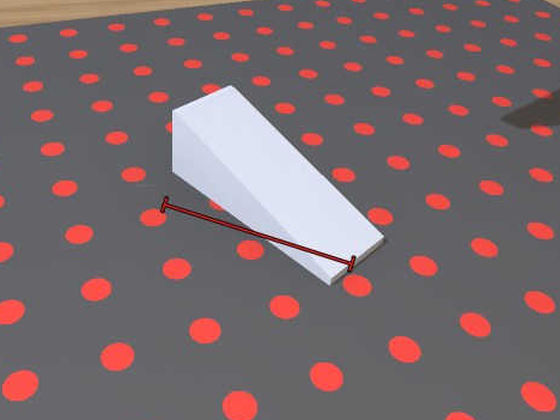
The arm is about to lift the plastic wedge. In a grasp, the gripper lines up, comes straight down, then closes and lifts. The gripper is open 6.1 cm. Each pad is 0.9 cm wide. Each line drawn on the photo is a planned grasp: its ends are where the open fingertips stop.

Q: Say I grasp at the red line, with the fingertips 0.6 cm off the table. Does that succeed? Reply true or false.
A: false
